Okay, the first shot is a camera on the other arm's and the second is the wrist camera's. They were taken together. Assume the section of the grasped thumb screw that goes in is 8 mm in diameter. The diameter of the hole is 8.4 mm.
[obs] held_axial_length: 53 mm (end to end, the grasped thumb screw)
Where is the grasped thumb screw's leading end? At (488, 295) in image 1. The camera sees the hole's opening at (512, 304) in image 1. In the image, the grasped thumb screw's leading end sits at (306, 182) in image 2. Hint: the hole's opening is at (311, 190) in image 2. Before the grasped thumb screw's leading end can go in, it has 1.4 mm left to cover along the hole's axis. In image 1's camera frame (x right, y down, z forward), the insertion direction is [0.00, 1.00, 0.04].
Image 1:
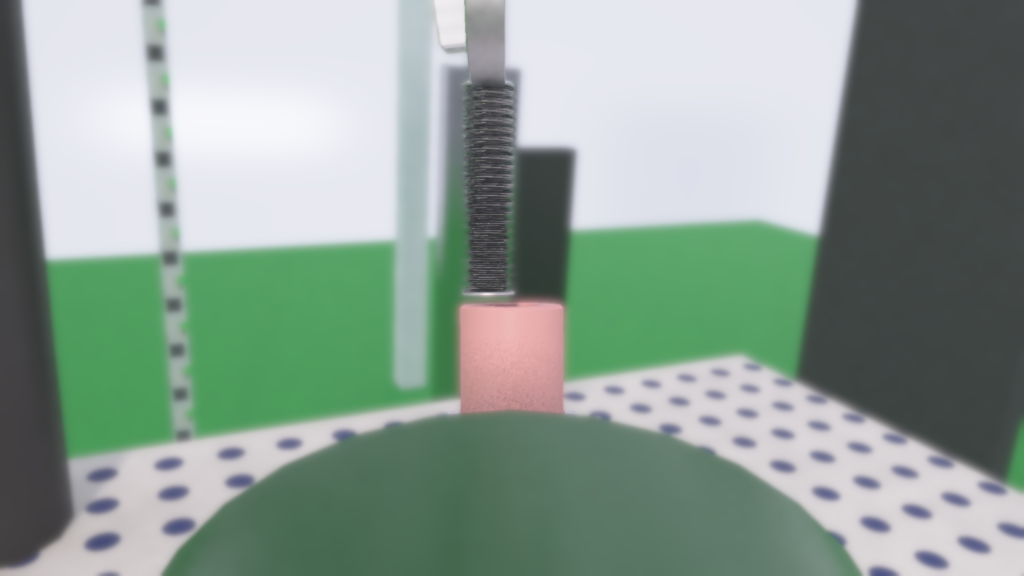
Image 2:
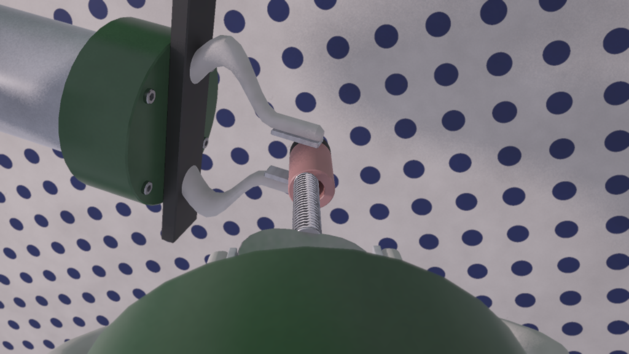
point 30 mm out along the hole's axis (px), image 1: (512, 95)
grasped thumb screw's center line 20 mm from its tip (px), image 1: (488, 153)
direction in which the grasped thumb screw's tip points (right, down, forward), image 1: [0.00, 1.00, 0.04]
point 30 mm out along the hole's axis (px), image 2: (313, 248)
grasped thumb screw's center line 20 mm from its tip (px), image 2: (306, 219)
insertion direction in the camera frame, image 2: [-0.02, -0.49, 0.87]
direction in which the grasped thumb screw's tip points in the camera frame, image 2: [-0.02, -0.49, 0.87]
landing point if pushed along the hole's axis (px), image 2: (306, 180)
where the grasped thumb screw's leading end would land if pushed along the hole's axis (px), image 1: (488, 305)
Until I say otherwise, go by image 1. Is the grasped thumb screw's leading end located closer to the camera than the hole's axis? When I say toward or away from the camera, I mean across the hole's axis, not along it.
yes
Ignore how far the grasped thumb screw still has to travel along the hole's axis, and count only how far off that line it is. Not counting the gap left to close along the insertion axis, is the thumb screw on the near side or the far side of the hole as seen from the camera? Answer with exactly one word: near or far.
near
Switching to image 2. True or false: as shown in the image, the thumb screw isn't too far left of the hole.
False
